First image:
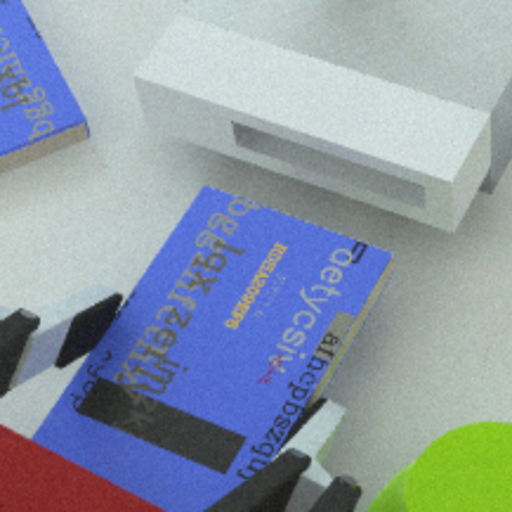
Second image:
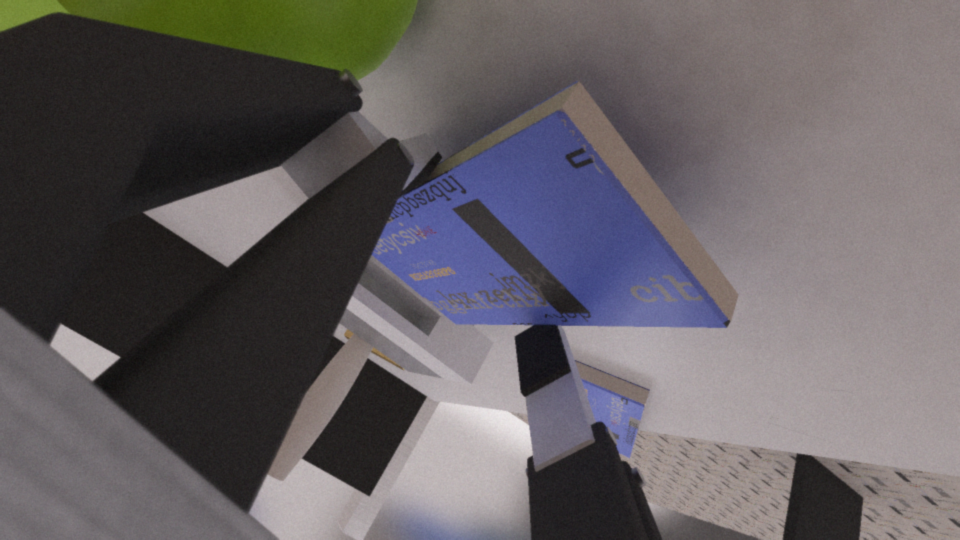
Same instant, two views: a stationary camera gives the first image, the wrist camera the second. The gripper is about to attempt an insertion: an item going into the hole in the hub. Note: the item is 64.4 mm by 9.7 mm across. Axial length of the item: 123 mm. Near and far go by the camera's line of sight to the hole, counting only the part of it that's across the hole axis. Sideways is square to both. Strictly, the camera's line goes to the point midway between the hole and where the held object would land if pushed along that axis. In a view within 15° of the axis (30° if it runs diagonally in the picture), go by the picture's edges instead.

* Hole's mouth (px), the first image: (327, 165)
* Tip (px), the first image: (299, 226)
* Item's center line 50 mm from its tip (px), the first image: (219, 352)
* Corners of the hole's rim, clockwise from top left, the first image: (231, 120), (424, 186), (426, 210), (236, 145)
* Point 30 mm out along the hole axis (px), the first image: (283, 237)
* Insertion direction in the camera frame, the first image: [0.43, -0.73, 0.54]
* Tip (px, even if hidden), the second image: (407, 271)
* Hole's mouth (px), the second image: (382, 285)
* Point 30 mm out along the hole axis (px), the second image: (410, 280)
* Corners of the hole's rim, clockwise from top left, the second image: (331, 228), (440, 316), (428, 336), (314, 249)
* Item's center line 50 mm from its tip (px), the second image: (470, 258)
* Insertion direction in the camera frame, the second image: [-0.57, 0.11, 0.81]
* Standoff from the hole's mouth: 21 mm
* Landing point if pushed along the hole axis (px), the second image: (388, 275)
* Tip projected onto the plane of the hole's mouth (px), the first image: (330, 176)
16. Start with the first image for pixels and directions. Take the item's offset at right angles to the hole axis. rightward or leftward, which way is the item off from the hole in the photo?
rightward
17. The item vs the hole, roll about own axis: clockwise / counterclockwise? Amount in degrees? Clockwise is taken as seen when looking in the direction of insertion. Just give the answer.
Clockwise, 1°
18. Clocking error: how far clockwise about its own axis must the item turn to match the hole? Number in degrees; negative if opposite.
-1
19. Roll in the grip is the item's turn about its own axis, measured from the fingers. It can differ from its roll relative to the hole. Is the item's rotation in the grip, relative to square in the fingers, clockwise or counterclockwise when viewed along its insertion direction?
Counterclockwise
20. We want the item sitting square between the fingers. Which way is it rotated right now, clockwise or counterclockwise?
Right now it's rotated counterclockwise, by 12°.
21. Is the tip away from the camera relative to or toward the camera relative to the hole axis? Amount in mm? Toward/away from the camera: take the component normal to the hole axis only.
Away, 5 mm
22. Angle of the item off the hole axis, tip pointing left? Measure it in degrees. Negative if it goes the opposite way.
0
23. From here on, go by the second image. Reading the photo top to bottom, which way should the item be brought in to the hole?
Toward the bottom
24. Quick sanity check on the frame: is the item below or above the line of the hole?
Above
